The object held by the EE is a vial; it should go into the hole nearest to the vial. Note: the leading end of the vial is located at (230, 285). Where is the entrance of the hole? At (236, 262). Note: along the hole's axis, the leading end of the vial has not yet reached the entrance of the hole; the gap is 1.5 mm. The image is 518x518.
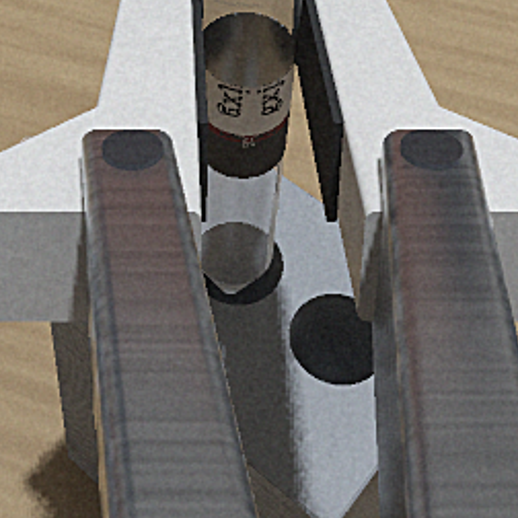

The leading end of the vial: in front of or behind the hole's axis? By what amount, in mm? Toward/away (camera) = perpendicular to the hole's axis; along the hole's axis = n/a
in front, 4.3 mm
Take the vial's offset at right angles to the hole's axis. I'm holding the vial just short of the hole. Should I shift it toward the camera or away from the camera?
I should shift it away from the camera.
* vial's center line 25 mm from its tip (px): (238, 175)
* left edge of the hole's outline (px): (190, 258)
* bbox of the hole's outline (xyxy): [190, 222, 283, 305]
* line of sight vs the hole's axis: 31°
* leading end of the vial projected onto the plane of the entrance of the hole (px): (229, 291)
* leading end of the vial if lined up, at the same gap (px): (237, 256)
